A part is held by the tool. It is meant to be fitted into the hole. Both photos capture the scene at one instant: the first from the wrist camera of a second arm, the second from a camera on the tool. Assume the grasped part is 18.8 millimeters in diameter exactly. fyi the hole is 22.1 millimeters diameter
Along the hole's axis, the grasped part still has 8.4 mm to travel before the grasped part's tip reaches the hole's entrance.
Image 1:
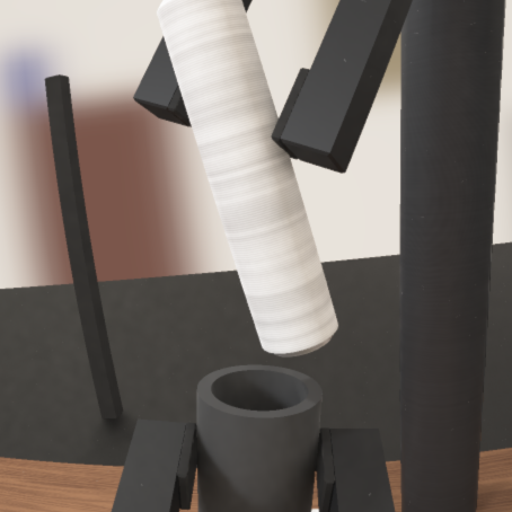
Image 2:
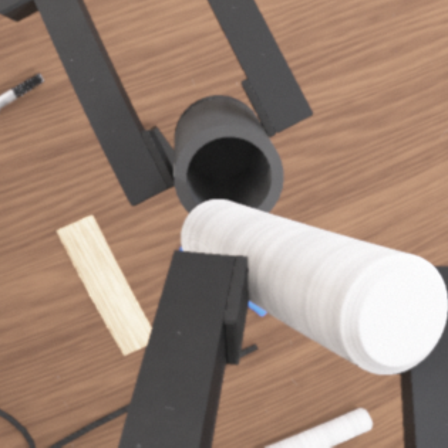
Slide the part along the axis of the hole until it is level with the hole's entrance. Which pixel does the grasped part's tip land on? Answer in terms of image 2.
[213, 224]
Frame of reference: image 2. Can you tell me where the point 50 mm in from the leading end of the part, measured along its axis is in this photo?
[302, 275]
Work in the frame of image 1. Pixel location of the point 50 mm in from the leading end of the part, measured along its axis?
[239, 137]
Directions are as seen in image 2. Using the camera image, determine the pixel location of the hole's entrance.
[229, 178]
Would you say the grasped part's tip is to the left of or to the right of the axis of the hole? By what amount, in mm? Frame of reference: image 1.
right, 9.2 mm
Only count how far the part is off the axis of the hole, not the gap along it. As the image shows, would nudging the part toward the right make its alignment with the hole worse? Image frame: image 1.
Yes
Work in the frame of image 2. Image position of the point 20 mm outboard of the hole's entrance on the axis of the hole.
[235, 202]
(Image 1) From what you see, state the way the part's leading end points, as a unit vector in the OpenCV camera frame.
[0.29, 0.94, 0.17]
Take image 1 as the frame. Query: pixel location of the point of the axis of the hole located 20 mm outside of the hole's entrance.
[263, 305]
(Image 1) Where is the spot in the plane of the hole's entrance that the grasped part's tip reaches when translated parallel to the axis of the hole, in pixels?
[300, 374]
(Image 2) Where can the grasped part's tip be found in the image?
[215, 235]
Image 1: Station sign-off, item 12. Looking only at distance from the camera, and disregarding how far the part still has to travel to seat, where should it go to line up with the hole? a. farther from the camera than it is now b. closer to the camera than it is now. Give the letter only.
b
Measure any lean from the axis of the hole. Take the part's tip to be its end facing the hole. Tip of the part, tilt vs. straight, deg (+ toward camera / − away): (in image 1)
-3°
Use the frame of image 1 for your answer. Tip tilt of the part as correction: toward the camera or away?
As correction, the tip should be tilted 3° toward the camera.
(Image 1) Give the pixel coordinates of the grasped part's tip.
[302, 342]
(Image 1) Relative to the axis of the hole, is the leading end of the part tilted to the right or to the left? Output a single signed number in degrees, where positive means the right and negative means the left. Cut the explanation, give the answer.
+19
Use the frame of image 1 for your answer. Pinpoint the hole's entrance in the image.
[259, 388]
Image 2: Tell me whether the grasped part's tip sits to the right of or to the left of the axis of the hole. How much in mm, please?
left, 6.6 mm
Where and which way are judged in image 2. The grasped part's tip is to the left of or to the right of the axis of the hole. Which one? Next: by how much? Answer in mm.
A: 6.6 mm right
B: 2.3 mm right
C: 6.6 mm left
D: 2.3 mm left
C
